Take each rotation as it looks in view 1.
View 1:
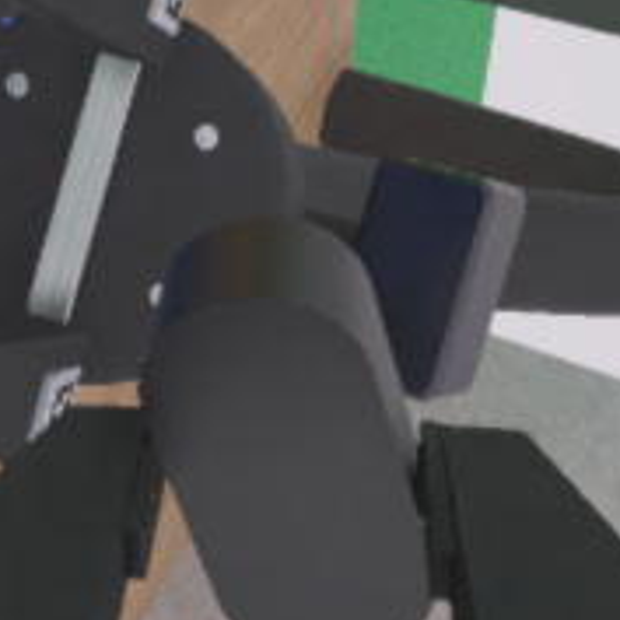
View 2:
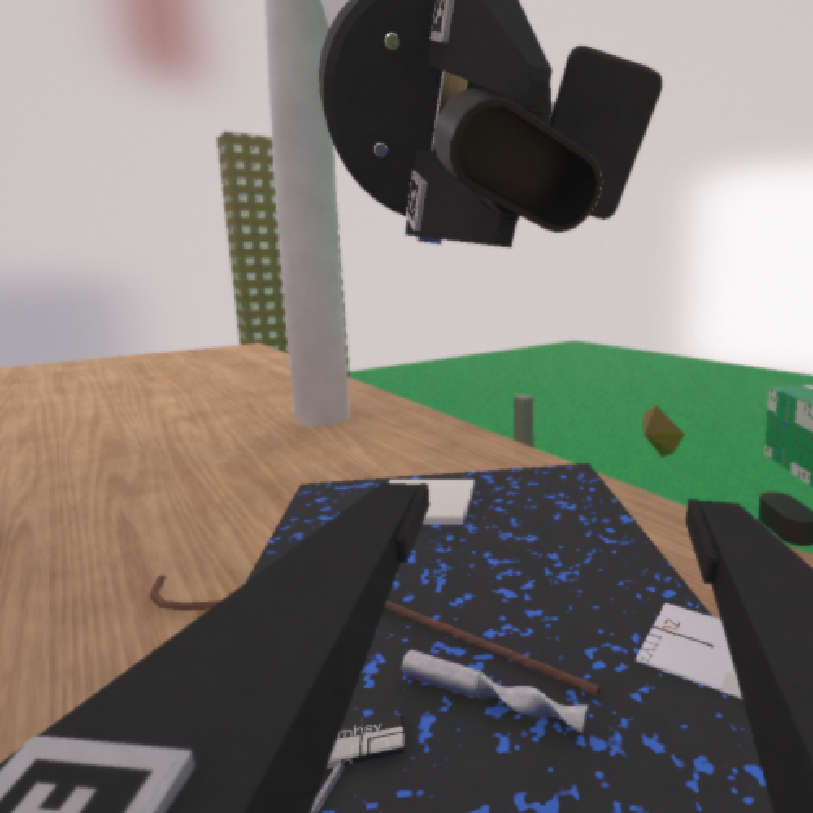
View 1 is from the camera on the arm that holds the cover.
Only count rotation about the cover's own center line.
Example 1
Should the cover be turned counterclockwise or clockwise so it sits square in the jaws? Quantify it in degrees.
18° clockwise
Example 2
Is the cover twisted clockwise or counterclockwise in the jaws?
Counterclockwise
